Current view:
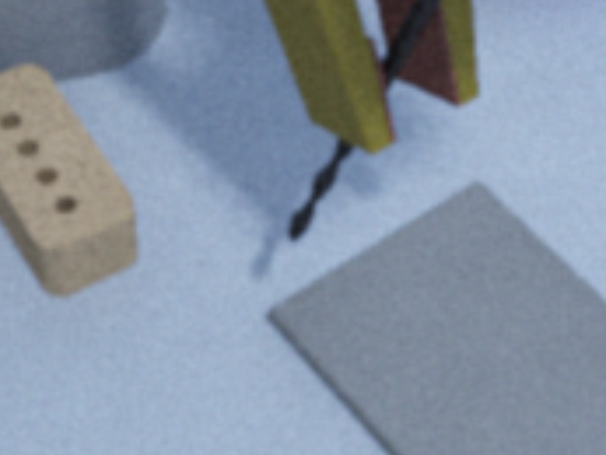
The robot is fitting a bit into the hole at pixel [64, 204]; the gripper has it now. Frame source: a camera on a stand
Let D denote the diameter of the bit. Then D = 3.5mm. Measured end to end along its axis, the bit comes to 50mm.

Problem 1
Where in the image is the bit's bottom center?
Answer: (292, 235)

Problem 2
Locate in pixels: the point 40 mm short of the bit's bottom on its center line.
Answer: (402, 46)

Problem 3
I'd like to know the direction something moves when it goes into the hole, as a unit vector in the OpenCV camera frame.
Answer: [-0.04, 0.65, 0.76]

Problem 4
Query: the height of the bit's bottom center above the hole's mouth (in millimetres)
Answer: 10.9 mm

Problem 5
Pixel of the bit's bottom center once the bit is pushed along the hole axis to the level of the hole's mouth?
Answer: (290, 273)

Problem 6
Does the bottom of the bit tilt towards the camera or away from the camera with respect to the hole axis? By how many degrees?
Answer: Towards, 16°

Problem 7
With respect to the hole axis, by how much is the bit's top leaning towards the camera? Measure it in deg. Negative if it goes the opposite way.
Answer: -16

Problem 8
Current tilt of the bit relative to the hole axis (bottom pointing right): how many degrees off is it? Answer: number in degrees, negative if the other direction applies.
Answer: -25

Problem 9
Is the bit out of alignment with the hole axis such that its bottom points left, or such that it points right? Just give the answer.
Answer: Left

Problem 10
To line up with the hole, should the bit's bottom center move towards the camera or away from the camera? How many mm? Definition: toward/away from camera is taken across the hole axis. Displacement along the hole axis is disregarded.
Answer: Away, 17.0 mm

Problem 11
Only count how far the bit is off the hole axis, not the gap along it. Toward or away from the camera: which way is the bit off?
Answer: Toward the camera
